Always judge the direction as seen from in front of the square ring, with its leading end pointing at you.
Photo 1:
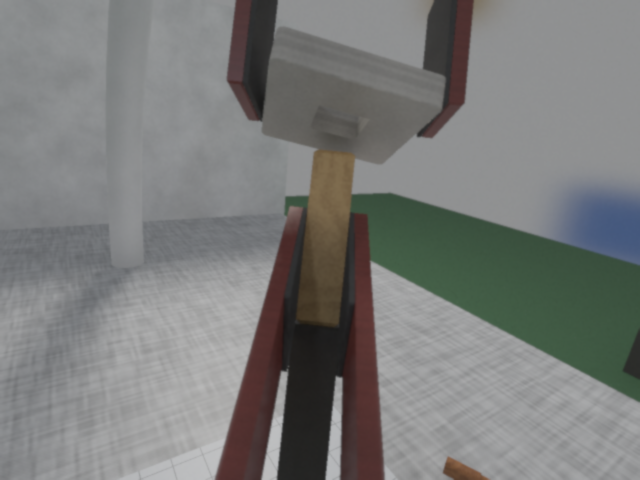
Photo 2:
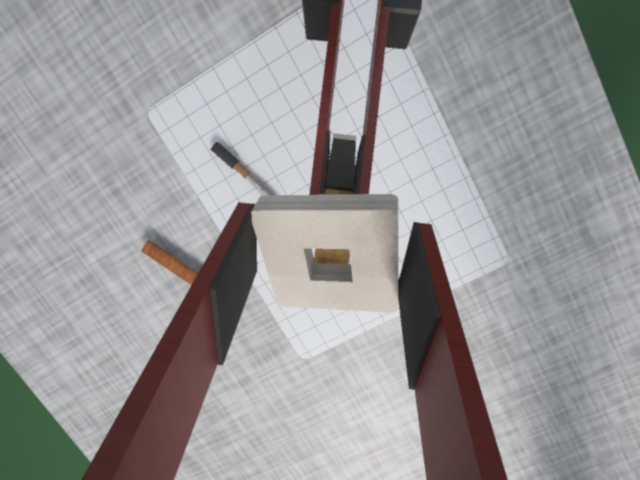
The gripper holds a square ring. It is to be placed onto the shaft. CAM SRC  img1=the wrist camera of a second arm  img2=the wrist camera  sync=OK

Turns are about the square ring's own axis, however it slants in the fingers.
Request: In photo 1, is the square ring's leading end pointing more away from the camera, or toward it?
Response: Toward
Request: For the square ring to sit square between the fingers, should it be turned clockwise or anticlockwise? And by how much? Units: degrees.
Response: Anticlockwise, 11°
